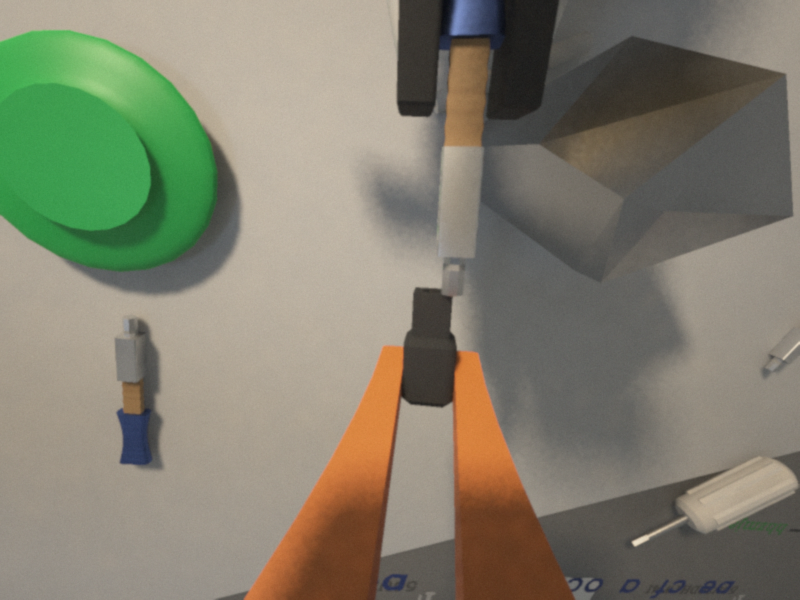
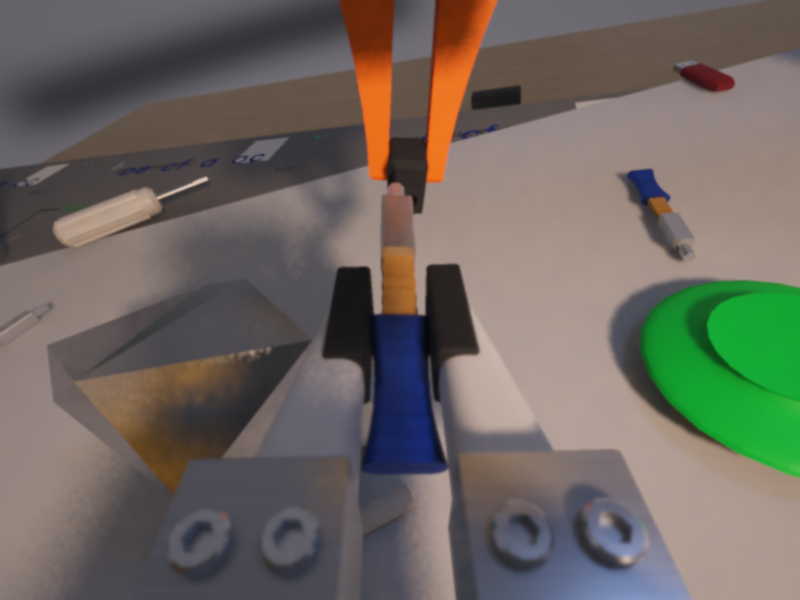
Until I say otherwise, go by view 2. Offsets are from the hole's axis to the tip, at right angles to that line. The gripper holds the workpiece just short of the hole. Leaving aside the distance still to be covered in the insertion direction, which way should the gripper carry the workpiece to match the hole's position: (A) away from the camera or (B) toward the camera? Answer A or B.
A

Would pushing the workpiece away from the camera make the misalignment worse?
No

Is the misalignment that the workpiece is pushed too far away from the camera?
No

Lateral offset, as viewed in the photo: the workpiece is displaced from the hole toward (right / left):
Left

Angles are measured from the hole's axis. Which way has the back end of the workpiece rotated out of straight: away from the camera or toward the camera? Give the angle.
Toward the camera, 2°

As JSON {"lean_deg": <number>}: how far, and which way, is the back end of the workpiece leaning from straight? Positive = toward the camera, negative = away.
{"lean_deg": 2}
